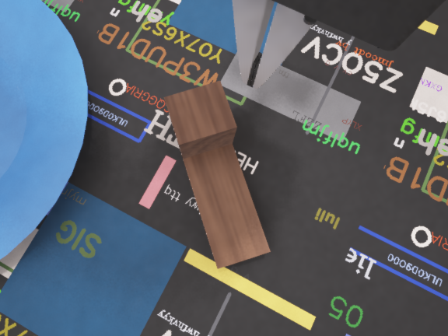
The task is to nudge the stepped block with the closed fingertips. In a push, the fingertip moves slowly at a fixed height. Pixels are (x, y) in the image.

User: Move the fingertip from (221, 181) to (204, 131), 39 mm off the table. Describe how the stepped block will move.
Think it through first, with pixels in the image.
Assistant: In the image, it goes mostly up.
The center of mass is at (210, 160). Projected to the push's height, it's at (211, 149).
The push's line passes through the center of mass.
Pushing up, through the center of mass, slides it with almost no turn.
Answer: It slides along with almost no turn.
